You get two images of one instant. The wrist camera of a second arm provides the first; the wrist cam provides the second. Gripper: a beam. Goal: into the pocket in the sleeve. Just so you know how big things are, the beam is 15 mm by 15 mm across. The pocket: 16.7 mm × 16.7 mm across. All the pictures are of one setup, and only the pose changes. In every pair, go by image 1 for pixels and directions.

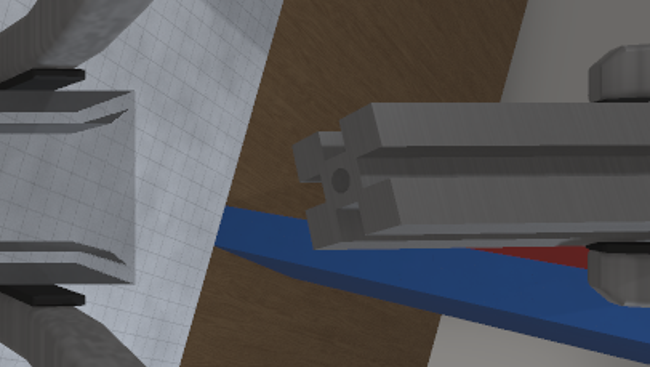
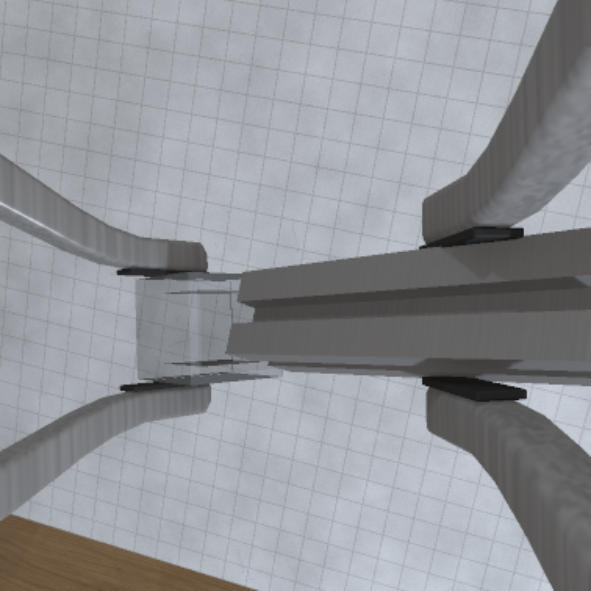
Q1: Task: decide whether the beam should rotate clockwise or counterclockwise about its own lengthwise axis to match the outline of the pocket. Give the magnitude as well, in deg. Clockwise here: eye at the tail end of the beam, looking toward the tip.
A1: Counterclockwise, 16°

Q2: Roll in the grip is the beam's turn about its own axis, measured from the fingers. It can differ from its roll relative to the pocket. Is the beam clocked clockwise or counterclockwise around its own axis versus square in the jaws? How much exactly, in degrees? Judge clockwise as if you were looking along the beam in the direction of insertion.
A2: Clockwise, 16°

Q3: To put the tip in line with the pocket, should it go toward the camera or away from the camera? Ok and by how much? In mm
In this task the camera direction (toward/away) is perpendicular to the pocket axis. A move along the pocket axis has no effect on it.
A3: Away, 10.9 mm

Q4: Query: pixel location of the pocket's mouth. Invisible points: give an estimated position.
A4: [101, 187]

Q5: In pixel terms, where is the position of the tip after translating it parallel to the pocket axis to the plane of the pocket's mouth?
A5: [131, 180]

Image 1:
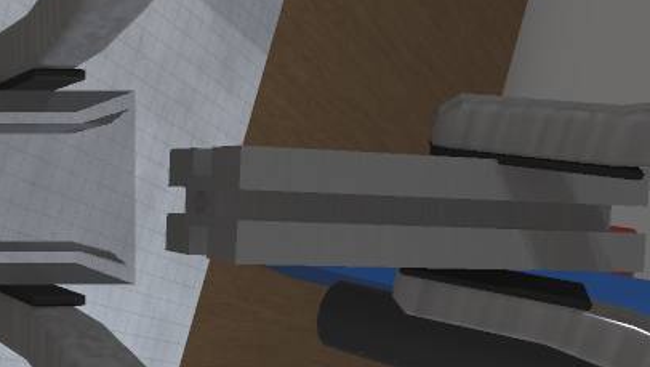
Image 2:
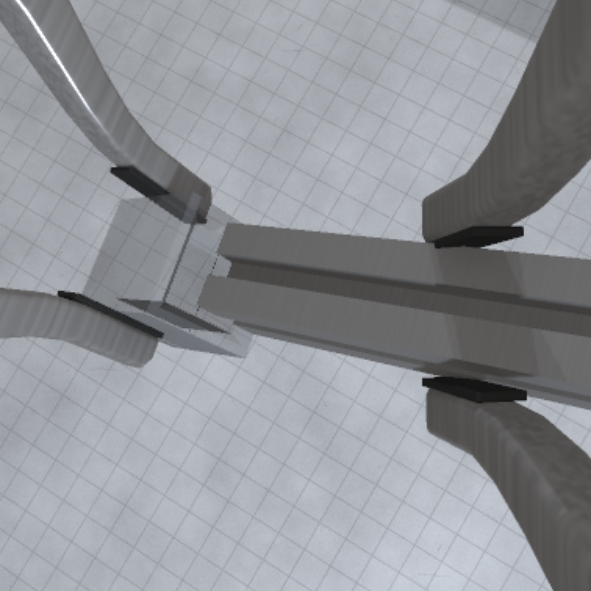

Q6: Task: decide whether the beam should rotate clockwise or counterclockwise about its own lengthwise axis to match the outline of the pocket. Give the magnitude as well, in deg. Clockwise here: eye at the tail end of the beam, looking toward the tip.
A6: Clockwise, 1°

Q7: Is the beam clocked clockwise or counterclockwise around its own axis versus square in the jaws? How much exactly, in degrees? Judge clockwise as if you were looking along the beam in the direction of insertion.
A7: Clockwise, 20°

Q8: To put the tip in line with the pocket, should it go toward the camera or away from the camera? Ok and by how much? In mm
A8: Away, 4.3 mm

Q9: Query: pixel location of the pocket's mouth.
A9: [101, 187]

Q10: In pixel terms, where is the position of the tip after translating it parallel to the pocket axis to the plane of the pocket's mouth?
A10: [112, 202]

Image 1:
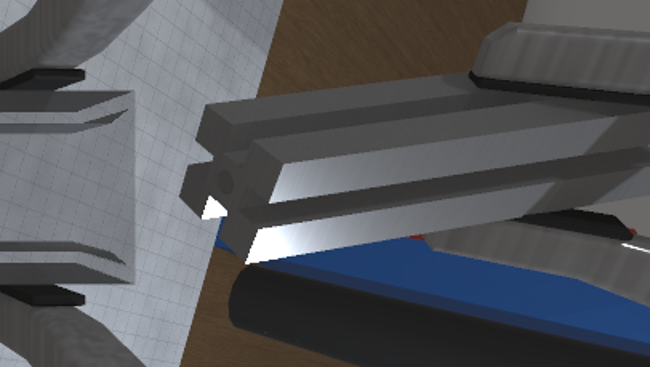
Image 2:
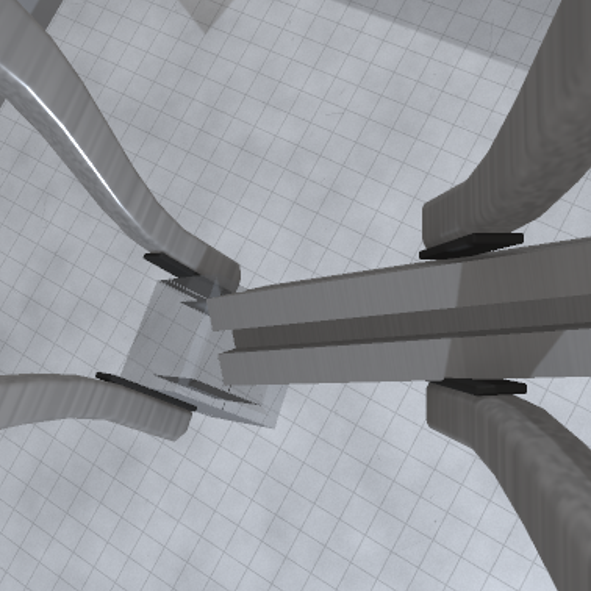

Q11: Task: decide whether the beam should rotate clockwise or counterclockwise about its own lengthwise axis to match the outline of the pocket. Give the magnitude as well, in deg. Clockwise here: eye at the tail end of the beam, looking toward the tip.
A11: Clockwise, 35°

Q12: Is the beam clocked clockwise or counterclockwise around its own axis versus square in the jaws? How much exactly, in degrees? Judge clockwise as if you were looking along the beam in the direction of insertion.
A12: Counterclockwise, 10°

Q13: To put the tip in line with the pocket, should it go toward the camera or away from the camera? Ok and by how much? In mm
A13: Away, 9.4 mm

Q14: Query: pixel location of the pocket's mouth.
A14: [101, 187]

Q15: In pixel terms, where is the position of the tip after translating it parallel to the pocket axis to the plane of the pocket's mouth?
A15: [126, 182]

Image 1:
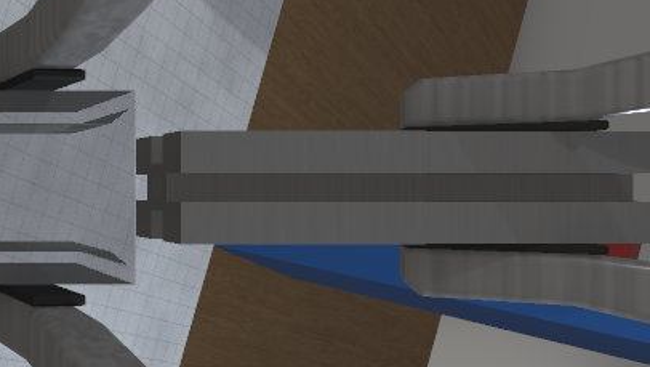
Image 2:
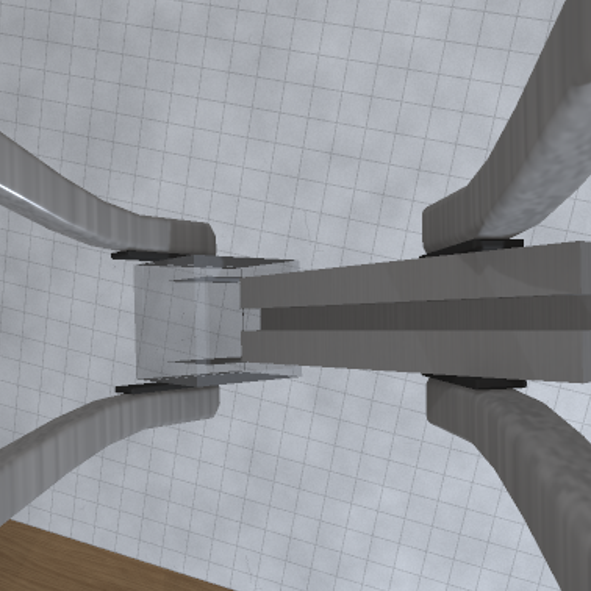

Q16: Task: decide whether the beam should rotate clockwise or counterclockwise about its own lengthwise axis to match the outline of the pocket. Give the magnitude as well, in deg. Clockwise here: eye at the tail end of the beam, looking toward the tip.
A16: 0°

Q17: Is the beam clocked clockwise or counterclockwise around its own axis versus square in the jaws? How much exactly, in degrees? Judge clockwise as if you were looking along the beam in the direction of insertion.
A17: 0°

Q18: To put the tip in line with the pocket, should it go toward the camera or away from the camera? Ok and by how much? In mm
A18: 0.0 mm

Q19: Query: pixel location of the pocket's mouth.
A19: [101, 187]

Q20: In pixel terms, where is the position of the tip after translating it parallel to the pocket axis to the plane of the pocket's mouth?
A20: [101, 187]

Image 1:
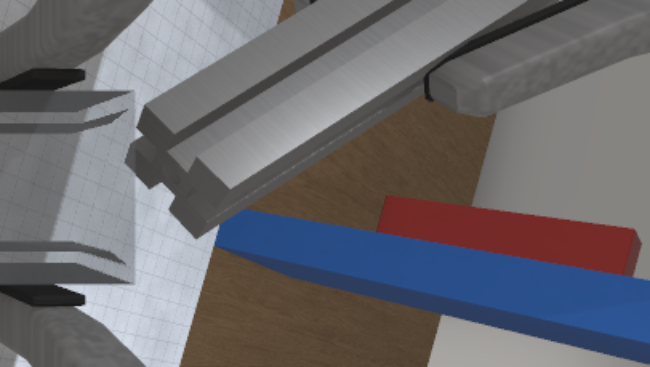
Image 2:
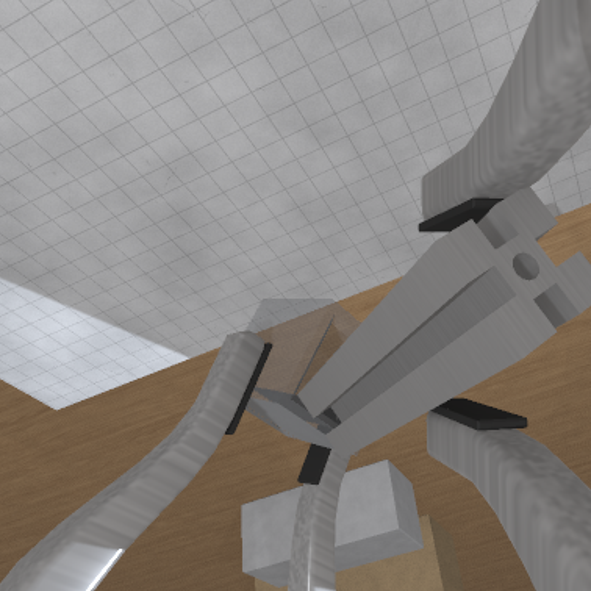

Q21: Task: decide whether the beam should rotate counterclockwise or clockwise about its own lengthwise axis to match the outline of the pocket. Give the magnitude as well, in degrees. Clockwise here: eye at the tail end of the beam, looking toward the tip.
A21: Counterclockwise, 31°

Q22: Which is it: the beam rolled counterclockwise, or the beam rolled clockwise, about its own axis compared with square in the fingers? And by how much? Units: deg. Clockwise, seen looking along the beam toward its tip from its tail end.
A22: Counterclockwise, 29°

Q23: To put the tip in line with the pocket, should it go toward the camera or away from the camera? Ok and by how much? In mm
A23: Away, 6.2 mm

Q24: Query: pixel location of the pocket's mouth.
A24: [101, 187]

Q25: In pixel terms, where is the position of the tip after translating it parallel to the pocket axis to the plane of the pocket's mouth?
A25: [117, 174]

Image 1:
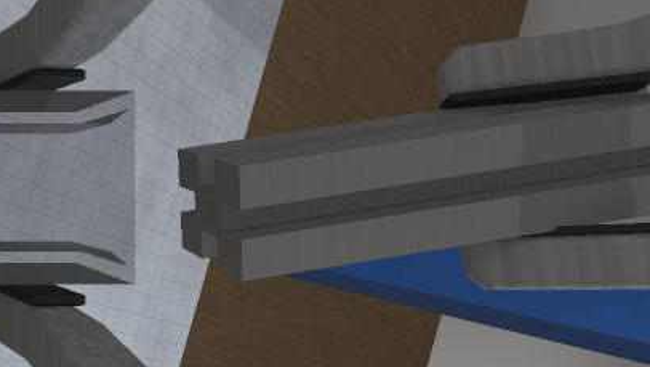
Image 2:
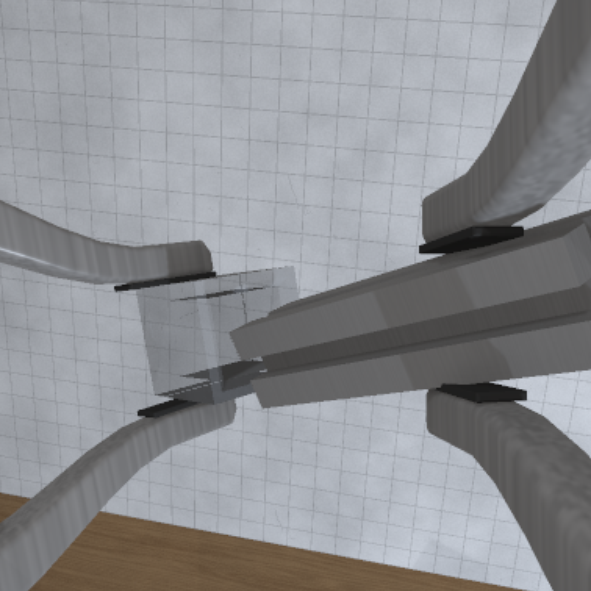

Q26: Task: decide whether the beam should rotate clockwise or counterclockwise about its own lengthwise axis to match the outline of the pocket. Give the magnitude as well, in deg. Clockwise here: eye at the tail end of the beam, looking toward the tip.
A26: Clockwise, 12°

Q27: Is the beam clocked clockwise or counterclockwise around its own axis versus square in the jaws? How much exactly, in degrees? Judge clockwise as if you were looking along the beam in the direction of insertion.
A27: Counterclockwise, 21°

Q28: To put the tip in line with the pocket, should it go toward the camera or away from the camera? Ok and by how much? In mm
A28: Away, 4.8 mm

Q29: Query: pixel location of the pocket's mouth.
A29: [101, 187]

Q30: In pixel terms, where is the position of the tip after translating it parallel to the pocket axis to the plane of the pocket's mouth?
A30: [114, 211]
